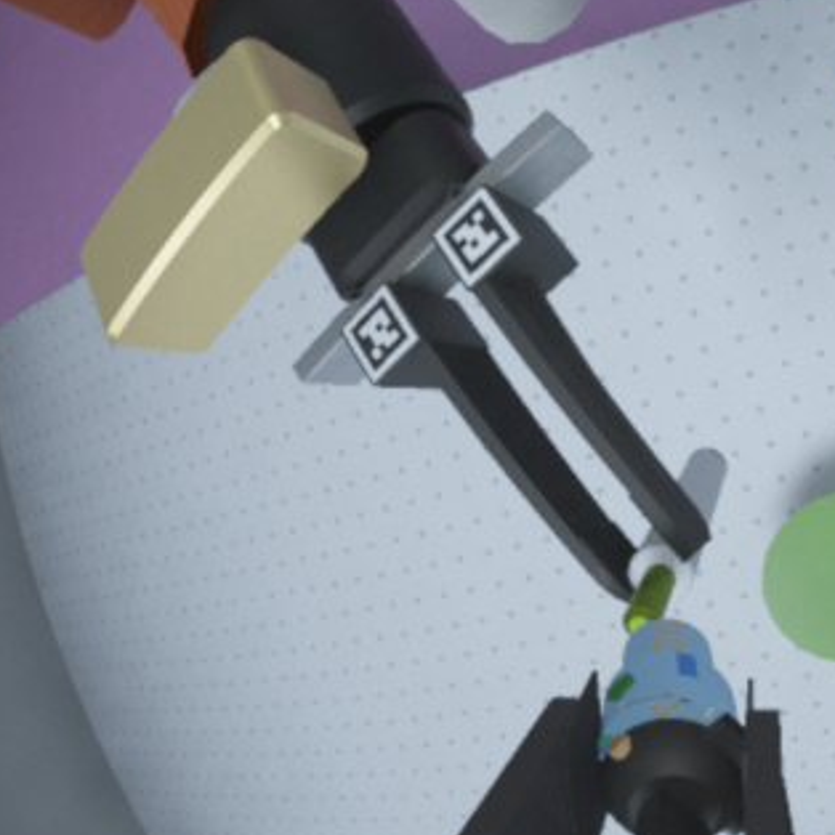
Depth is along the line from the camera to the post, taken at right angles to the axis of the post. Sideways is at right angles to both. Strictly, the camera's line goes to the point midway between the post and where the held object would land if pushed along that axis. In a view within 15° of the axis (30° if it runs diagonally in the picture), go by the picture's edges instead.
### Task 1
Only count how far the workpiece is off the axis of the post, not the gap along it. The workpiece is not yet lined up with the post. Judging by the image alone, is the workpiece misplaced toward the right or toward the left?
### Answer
Toward the right
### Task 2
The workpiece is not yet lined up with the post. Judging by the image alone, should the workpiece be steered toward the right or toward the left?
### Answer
Toward the left
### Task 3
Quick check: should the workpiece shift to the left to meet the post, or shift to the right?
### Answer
It should shift to the left.
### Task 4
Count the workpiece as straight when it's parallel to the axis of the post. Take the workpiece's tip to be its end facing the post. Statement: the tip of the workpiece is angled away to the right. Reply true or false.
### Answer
false
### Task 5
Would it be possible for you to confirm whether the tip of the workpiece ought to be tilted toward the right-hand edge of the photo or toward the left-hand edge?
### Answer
It ought to be tilted toward the right-hand edge.
